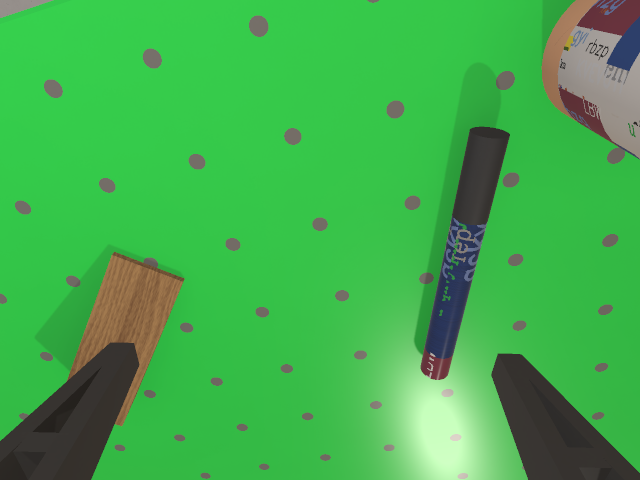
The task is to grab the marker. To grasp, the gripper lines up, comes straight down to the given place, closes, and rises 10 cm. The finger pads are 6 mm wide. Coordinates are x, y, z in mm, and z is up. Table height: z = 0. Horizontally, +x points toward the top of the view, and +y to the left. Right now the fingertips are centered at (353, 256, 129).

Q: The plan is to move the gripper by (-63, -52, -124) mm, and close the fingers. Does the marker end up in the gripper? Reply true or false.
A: true
